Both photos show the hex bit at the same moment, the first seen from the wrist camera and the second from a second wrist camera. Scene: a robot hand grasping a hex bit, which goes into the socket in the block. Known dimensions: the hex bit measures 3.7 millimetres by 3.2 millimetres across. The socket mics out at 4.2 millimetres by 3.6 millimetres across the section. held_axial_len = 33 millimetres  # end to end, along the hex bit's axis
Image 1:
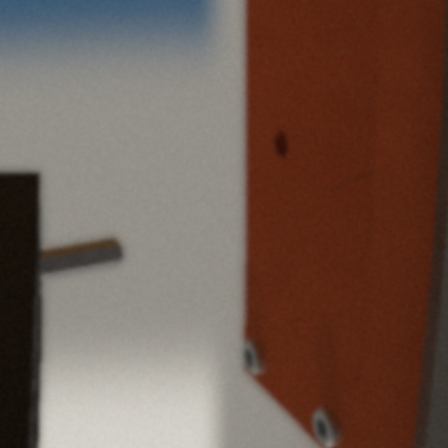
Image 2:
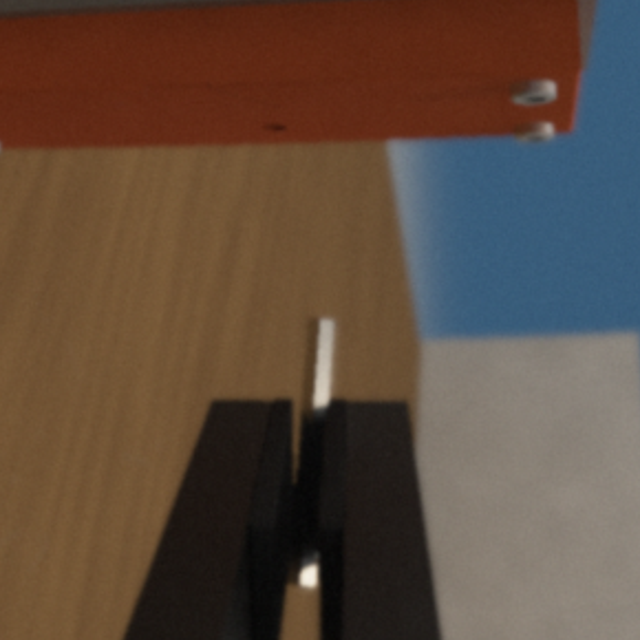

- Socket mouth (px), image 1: [280, 143]
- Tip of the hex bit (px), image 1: [118, 251]
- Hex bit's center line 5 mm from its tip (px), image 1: [80, 258]
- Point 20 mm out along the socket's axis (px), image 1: [140, 165]
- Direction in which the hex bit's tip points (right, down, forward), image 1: [0.91, -0.11, 0.40]
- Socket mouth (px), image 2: [272, 127]
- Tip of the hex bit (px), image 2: [321, 319]
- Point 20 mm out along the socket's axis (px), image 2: [270, 277]
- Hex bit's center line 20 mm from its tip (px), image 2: [309, 481]
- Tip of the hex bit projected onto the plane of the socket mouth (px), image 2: [322, 114]
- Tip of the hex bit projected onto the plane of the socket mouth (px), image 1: [304, 216]
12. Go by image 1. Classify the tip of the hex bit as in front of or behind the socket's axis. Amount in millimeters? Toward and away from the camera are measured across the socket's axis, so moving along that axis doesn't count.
3.1 mm in front
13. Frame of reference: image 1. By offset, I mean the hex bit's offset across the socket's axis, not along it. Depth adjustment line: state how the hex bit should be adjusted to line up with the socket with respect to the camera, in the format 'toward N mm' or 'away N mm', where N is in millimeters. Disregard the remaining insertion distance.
away 3.1 mm
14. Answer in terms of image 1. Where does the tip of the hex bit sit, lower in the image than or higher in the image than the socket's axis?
Lower
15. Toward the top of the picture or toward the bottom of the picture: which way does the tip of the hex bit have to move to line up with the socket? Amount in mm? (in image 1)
10.0 mm up
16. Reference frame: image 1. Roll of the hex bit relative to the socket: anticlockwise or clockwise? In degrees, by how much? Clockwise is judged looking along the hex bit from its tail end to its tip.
Can't tell exactly from this view: probably between 24.0 degrees clockwise and 7.0 degrees anticlockwise. A closer look or another angle would help.
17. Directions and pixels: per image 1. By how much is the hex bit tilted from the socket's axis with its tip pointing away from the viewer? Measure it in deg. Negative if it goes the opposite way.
6.9
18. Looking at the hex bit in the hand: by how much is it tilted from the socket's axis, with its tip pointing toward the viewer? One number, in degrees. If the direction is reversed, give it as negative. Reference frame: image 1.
-6.9
